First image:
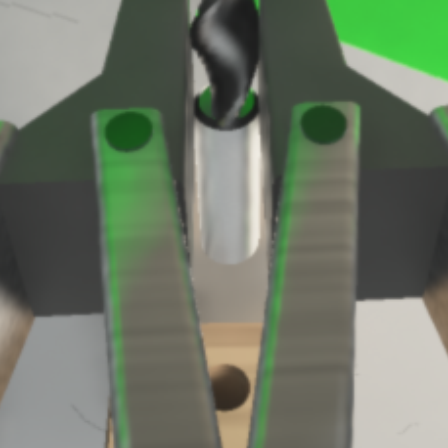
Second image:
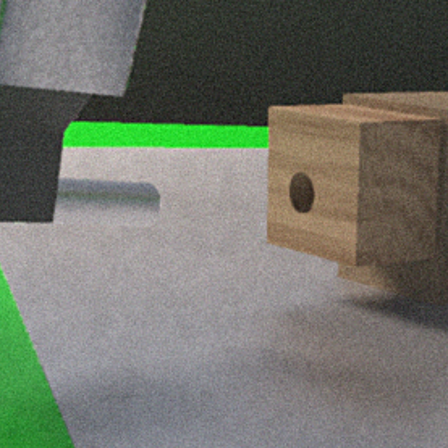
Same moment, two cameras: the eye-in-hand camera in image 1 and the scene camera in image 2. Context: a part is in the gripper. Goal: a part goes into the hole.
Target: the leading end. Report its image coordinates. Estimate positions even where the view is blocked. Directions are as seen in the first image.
(229, 242)
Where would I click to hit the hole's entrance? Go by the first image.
(224, 387)
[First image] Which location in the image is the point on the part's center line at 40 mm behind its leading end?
(225, 61)
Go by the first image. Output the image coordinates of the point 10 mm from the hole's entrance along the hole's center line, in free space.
(227, 354)
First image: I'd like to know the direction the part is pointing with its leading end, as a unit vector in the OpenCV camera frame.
[-0.03, 0.75, 0.67]
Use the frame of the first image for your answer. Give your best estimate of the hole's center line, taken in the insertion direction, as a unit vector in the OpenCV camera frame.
[-0.10, 0.81, 0.58]
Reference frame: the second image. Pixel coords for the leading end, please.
(150, 204)
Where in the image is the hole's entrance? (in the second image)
(301, 193)
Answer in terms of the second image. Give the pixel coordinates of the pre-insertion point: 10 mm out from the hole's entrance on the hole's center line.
(264, 195)
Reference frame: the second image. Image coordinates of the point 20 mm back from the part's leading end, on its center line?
(66, 201)
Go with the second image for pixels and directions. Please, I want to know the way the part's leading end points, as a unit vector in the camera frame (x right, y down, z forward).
[0.69, -0.09, 0.71]
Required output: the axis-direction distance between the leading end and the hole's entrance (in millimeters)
39.4 mm
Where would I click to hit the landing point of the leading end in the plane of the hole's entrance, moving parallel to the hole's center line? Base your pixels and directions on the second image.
(305, 193)
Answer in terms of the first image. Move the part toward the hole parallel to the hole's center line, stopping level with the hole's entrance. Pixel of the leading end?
(217, 388)
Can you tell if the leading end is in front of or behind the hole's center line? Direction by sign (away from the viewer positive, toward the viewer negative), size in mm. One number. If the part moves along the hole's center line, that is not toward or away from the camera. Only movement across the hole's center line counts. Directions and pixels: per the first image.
-0.3
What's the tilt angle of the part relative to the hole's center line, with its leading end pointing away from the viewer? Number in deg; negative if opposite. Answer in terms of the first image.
6.5
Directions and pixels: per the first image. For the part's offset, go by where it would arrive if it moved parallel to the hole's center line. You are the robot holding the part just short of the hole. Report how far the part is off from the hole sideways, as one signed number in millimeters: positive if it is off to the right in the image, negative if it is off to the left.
-1.3 mm
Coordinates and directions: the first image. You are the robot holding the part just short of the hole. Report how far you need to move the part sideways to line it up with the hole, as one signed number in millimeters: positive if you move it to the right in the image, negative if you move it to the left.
+1.3 mm
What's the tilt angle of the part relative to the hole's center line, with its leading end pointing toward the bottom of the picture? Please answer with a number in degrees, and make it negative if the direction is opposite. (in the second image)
5.3
